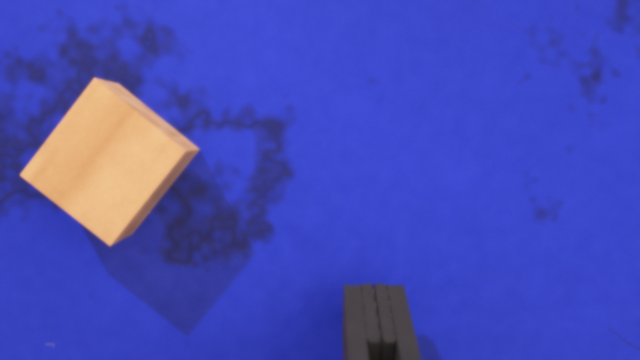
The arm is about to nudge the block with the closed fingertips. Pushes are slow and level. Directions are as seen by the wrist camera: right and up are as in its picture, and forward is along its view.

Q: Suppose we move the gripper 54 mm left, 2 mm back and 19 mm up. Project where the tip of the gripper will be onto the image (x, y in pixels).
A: [91, 214]

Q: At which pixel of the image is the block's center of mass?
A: [114, 161]

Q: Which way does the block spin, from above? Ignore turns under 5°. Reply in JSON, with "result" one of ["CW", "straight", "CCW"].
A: {"result": "CW"}

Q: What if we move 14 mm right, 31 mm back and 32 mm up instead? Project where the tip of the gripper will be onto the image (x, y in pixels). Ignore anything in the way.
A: [495, 134]
